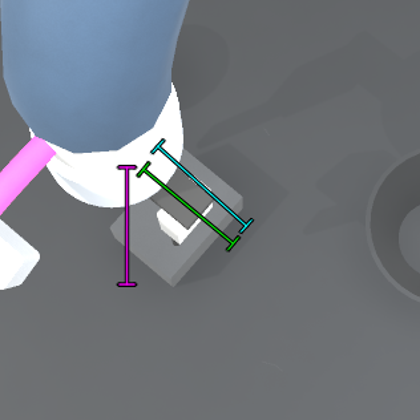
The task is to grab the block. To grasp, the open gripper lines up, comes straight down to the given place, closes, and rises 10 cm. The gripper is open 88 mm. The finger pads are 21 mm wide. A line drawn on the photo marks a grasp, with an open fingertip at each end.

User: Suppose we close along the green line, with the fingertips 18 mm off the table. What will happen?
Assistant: It's held firmly, and lifts cleanly.
